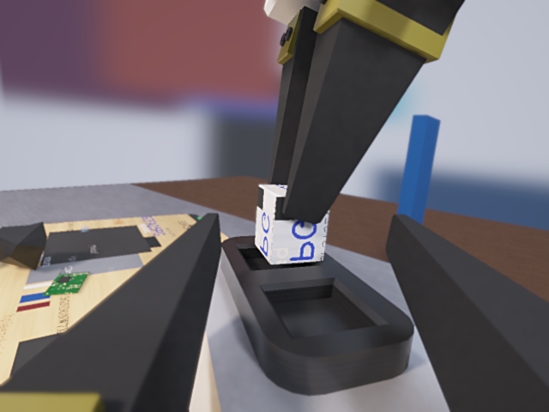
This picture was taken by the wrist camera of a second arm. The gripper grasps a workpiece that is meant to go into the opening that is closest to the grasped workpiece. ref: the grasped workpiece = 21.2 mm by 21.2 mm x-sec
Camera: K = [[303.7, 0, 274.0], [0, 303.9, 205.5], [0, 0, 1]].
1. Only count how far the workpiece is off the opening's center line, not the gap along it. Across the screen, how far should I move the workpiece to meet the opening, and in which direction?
4.9 mm to the left
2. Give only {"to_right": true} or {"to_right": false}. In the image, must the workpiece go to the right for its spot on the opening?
{"to_right": false}
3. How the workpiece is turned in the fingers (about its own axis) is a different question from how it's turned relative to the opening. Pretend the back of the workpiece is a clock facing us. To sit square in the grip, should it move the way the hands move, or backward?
It should move the way the hands move, 5.5°.
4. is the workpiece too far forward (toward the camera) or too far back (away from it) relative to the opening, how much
too far back, 1.7 mm
